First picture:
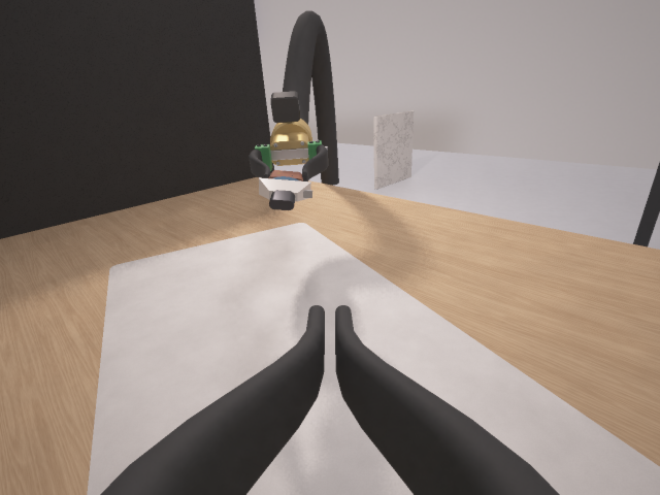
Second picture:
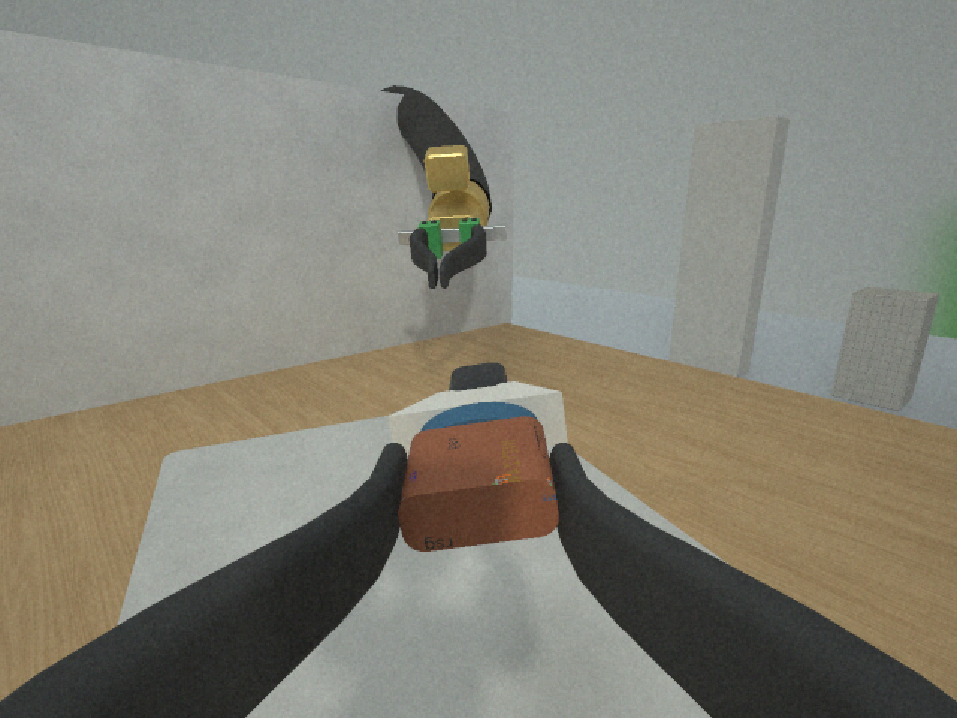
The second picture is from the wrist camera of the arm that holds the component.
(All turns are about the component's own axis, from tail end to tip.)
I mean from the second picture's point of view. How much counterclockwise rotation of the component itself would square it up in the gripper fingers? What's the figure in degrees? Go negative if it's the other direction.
-9
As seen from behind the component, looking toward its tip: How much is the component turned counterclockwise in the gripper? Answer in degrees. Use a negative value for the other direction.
9
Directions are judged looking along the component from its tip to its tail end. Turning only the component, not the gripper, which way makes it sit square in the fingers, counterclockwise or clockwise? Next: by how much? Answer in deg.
Counterclockwise, 9°
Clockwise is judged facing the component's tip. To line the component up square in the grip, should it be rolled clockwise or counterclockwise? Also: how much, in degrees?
Counterclockwise, 9°
